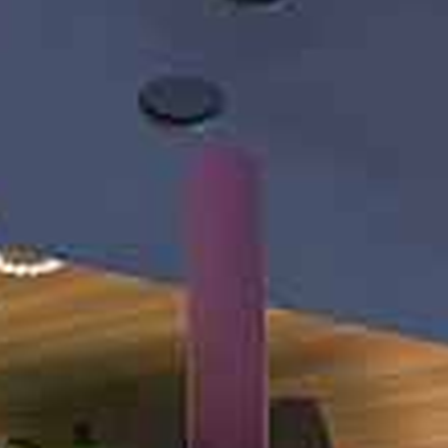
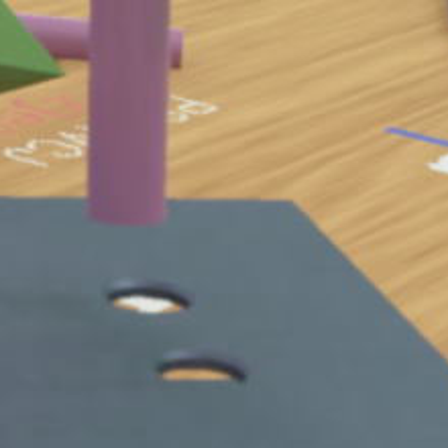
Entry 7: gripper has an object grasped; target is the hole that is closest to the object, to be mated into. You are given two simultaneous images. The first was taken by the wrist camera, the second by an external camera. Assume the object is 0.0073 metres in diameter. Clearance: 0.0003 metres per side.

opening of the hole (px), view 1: (181, 105)
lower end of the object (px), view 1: (224, 169)
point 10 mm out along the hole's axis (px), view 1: (181, 187)
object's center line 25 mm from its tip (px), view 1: (226, 406)
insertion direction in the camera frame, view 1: [-0.01, -0.90, 0.44]
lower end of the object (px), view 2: (125, 216)
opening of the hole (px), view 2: (148, 295)
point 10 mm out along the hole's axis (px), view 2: (157, 193)
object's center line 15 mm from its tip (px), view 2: (129, 52)
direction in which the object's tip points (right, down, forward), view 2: [-0.06, 0.95, 0.32]
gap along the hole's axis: 9 mm
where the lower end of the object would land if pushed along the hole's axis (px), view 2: (118, 304)
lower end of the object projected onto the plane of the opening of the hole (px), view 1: (223, 98)
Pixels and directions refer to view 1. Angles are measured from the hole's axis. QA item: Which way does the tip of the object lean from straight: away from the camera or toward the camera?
The tip leans 5.3° toward the camera.
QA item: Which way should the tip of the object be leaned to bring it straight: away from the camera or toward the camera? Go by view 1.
The tip should be leaned 5.3° away from the camera.
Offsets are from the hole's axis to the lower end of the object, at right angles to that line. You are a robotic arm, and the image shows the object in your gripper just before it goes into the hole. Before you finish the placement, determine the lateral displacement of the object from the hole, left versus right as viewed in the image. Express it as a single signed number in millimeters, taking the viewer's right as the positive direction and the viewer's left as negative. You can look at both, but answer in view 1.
+4 mm
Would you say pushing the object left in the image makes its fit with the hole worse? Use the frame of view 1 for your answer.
No
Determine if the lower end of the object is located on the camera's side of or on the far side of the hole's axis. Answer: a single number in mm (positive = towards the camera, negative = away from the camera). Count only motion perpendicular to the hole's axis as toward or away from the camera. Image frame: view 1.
1
